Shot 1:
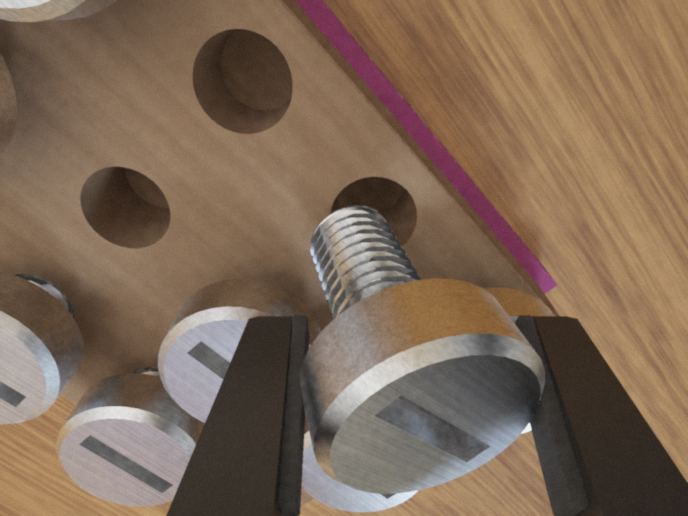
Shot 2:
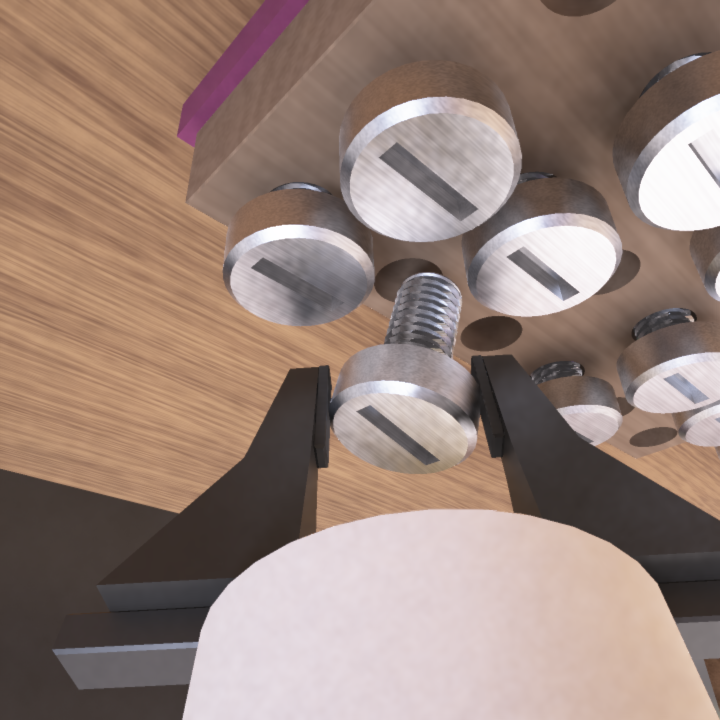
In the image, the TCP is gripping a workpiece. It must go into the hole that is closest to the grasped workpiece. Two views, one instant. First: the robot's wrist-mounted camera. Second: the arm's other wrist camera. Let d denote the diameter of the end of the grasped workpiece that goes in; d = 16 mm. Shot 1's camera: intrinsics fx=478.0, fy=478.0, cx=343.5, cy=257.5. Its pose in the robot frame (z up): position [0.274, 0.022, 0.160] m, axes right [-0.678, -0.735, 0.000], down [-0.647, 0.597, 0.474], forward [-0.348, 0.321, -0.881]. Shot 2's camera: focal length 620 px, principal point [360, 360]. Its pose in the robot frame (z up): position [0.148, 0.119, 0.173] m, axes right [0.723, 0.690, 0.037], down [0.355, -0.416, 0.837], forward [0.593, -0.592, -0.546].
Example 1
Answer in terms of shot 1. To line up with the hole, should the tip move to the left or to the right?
right
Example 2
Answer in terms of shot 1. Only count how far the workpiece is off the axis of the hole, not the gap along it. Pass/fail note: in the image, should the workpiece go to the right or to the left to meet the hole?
To the right
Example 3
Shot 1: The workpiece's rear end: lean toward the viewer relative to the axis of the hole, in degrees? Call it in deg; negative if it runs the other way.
-10
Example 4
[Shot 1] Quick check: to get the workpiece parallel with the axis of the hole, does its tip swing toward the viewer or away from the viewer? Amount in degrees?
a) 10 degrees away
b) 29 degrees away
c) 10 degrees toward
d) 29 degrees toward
a
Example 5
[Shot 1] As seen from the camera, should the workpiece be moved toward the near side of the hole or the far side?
near
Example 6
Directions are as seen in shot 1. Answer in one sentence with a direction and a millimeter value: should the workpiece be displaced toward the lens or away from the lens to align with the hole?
It should be displaced 1.3 mm toward the lens.
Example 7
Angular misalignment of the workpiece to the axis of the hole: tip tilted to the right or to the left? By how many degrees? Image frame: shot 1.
left, 13 degrees
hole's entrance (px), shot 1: [373, 218]
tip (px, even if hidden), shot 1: [349, 239]
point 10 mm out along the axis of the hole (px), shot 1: [376, 240]
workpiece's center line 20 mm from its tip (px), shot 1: [382, 310]
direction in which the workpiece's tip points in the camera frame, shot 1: [-0.25, -0.59, 0.77]
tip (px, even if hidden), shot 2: [430, 295]
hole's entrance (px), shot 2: [408, 281]
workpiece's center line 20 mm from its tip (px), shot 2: [417, 355]
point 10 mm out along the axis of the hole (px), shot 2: [411, 313]
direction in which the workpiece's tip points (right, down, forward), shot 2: [0.22, -0.73, 0.64]
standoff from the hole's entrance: 0.0061 m
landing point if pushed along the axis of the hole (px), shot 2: [427, 276]
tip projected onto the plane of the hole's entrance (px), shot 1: [349, 226]
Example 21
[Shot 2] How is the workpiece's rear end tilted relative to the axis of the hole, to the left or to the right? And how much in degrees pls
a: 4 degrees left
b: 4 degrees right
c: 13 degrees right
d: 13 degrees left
d
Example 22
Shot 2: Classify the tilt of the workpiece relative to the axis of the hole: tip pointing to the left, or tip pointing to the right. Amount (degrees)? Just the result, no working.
right, 13 degrees
